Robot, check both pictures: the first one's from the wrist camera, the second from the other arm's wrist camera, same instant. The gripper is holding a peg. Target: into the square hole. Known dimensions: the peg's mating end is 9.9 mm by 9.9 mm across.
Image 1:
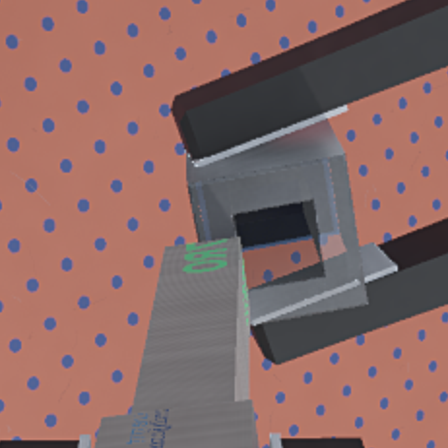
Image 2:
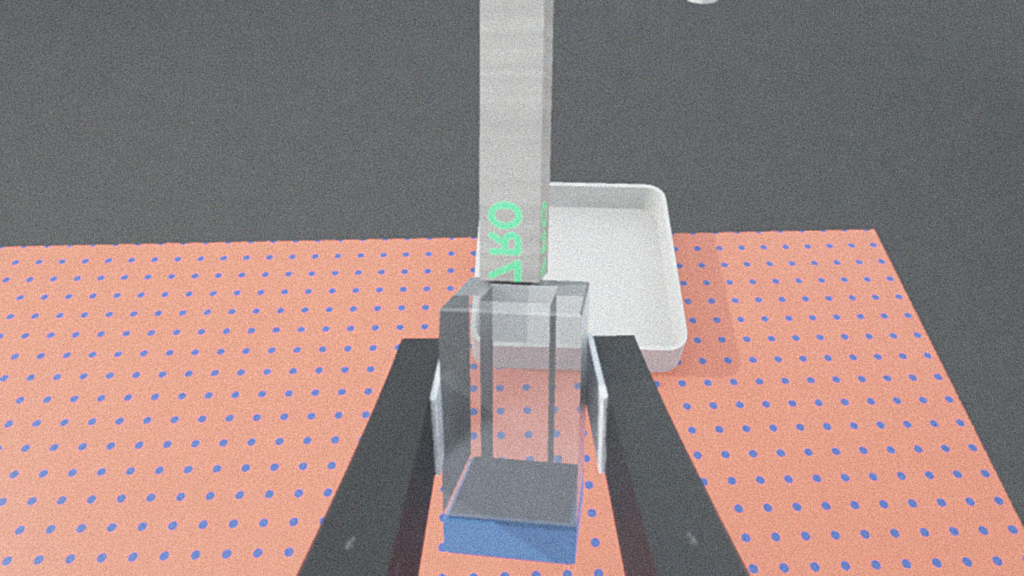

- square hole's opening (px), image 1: (279, 246)
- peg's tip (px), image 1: (207, 277)
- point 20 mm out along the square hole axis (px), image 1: (291, 294)
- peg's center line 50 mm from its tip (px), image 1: (191, 438)
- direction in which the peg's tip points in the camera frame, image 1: [0.06, -0.37, 0.93]
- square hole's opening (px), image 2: (519, 293)
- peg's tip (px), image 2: (514, 276)
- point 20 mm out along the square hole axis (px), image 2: (520, 163)
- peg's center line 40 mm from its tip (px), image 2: (517, 27)
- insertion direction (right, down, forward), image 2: [0.00, 0.97, 0.24]
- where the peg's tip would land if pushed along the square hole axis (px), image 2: (514, 278)
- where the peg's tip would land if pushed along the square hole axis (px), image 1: (207, 276)
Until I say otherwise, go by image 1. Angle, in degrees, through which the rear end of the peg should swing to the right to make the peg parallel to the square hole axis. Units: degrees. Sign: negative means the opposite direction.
3.1
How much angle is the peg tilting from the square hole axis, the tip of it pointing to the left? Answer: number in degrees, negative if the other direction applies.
-3.1
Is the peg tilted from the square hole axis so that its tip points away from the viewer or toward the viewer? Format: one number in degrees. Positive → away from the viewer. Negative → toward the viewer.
-0.1
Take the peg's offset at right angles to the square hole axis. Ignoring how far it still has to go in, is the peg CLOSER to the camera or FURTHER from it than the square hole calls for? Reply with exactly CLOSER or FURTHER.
FURTHER
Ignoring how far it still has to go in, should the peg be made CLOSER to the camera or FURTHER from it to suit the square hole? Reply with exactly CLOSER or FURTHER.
CLOSER
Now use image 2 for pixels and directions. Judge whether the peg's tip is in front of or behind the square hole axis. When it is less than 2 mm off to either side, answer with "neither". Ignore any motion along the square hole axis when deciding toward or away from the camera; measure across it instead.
behind
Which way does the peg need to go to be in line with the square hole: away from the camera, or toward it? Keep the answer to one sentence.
It needs to go toward the camera.
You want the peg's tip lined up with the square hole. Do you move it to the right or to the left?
right
